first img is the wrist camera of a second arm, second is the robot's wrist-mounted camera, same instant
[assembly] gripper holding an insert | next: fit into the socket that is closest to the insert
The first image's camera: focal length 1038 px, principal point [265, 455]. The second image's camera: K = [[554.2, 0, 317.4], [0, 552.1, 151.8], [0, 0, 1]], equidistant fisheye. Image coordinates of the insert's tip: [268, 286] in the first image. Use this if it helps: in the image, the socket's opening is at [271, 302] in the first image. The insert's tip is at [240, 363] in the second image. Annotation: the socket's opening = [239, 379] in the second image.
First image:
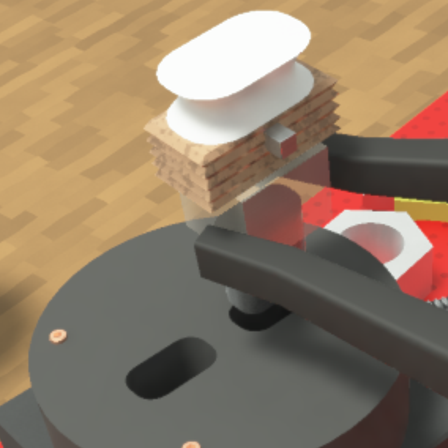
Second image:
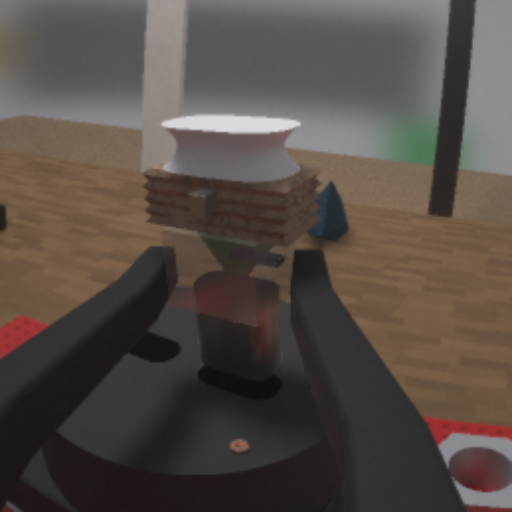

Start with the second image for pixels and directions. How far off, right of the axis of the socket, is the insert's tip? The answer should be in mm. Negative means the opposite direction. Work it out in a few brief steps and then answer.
Bottom at [240, 363], socket at [239, 379]
Gap along the axis ≈ 5.2 mm
Pushed straight in, it lands at [240, 377]
Its miss has a component of 1.1 px right
Scale that way ≈ 3.47 px/mm
Offset = 1.1 / 3.47 = 0.3 mm
Answer: 0.3
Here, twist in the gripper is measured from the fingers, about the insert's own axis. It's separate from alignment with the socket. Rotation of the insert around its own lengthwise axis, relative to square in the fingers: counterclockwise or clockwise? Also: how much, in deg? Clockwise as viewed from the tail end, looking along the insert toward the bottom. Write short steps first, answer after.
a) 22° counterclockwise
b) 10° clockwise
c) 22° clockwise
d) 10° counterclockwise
Across its bottom, its midline runs from [208, 354] to [275, 372]
Square in the fingers, that would run from [202, 361] to [279, 364]
So it's rolled about 22° clockwise
Answer: c
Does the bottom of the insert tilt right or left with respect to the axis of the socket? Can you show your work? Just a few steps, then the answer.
Bottom at [240, 363]
50 mm back along its center line: [231, 197]
If it were straight, that would be at [246, 196]
The difference has a component of 14.4 px left
At about 3.96 px/mm, that's 14.4 / 3.96 = 3.6 mm
Its tail end leans asin(3.6 / 50) = 4° that way, so its bottom points right
Answer: right
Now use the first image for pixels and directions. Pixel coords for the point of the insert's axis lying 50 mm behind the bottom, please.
[245, 127]
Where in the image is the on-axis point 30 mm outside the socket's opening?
[261, 210]
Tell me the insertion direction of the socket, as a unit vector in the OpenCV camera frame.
[0.09, 0.66, 0.75]
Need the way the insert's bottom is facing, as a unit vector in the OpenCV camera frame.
[0.11, 0.60, 0.79]
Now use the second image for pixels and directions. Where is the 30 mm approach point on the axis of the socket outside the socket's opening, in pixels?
[241, 287]
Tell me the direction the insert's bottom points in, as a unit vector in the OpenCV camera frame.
[0.00, 0.98, 0.21]
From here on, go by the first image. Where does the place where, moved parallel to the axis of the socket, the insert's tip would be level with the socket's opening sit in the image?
[270, 301]
